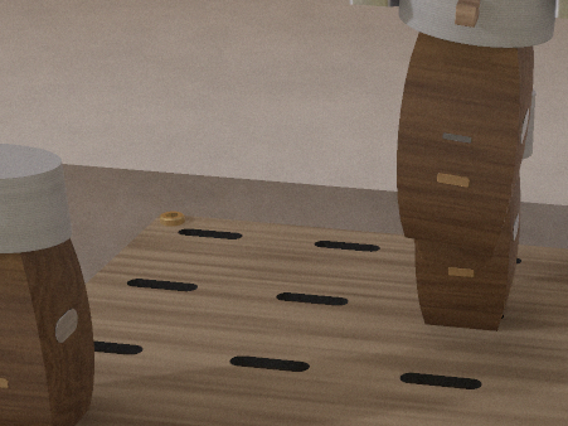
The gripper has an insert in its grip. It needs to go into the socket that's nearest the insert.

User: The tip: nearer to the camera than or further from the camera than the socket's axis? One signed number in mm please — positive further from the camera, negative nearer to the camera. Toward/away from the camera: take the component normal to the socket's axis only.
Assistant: -4
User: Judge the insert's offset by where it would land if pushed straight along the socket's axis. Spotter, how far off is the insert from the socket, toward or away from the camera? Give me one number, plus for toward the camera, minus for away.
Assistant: +4 mm
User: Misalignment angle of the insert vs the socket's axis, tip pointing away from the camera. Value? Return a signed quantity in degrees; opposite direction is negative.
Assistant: 9.1
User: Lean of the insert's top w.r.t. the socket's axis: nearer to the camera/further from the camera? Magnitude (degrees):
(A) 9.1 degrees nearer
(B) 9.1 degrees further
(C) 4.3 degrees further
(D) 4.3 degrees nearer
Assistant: A
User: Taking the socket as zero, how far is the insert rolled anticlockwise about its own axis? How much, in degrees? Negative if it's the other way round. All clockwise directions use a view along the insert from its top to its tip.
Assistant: -0.3
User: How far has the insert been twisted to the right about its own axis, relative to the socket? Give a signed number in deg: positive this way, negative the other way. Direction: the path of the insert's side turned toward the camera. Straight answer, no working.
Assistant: -0.3
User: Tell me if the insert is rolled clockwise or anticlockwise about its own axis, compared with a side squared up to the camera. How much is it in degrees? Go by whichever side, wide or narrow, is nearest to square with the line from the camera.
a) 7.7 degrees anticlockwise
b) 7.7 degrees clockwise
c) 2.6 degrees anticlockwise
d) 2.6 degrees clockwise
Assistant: b
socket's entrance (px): (440, 380)
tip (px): (452, 261)
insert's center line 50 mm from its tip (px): (475, 23)
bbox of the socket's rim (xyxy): [399, 372, 481, 389]
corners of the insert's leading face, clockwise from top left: (423, 252), (485, 263), (482, 270), (420, 259)
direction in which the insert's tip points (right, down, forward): [-0.10, 0.77, 0.63]
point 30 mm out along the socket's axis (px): (442, 253)
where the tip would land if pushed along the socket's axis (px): (450, 390)
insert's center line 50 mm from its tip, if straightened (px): (458, 9)
